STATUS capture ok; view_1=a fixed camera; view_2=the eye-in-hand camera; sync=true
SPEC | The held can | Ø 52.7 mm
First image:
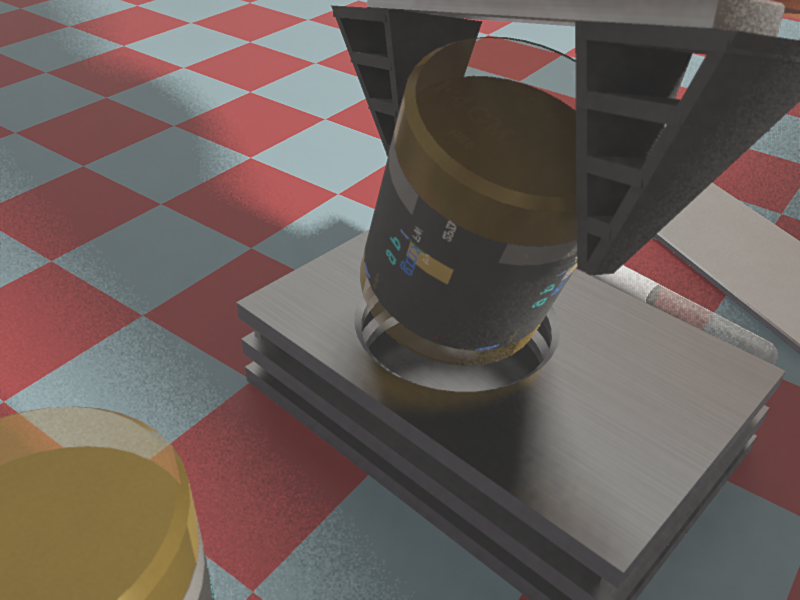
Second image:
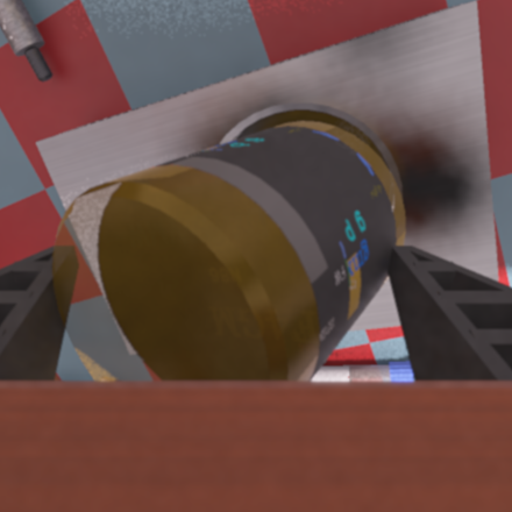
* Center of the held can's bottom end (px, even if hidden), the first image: (451, 287)
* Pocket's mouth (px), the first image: (456, 319)
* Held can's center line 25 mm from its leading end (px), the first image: (475, 231)
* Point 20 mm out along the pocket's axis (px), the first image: (461, 261)
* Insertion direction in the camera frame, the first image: [-0.02, 0.79, 0.62]
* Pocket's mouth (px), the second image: (296, 206)
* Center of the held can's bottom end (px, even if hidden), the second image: (308, 218)
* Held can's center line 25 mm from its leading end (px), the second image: (264, 250)
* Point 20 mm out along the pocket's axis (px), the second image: (288, 232)
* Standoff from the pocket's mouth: 8.3 mm
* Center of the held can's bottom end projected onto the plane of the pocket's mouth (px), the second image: (311, 208)
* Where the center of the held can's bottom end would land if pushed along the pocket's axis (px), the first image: (449, 310)

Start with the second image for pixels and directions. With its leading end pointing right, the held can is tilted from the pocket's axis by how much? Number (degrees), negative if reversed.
19

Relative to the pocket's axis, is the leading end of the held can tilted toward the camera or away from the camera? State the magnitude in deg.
Toward, 4°
